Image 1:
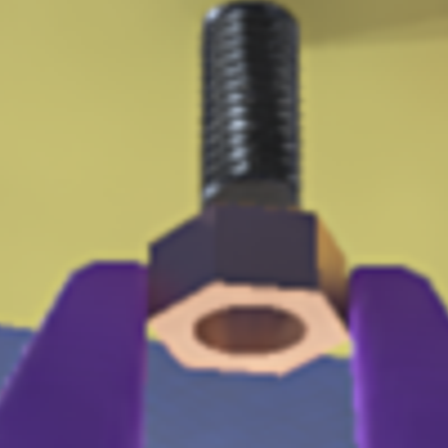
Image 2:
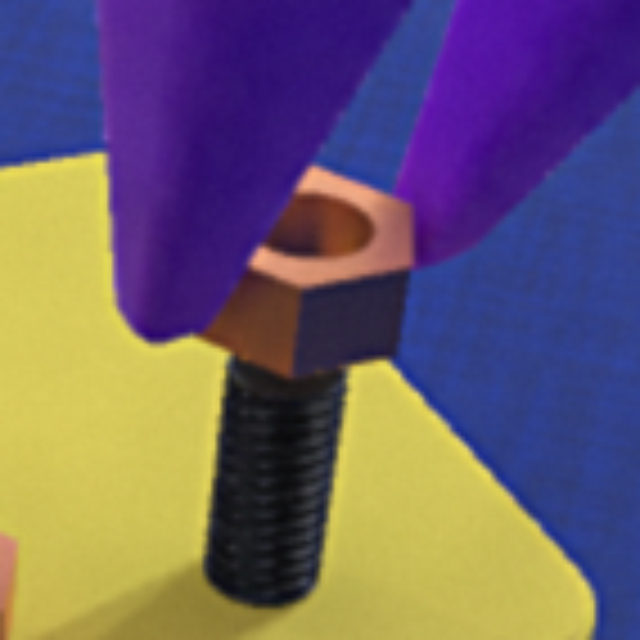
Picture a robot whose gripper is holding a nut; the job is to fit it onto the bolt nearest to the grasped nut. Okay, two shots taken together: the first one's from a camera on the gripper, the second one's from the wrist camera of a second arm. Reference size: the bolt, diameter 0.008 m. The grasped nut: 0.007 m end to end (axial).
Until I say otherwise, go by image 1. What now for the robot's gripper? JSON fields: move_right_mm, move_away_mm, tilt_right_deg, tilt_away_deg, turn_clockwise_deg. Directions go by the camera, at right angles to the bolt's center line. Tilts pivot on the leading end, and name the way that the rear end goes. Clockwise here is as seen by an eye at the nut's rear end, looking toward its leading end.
{"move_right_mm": 0.1, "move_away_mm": 0.0, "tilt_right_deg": 0, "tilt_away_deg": 0, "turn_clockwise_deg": 0}
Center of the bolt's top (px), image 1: (250, 207)
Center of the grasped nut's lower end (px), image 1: (249, 247)
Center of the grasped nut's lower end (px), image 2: (295, 318)
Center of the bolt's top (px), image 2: (288, 364)
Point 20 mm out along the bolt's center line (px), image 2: (325, 83)
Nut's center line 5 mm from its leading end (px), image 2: (304, 250)
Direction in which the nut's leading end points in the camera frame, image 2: [-0.02, 0.81, 0.59]
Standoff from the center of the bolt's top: 3.4 mm
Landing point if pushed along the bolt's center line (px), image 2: (289, 363)
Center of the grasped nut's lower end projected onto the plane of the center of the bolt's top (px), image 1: (248, 208)
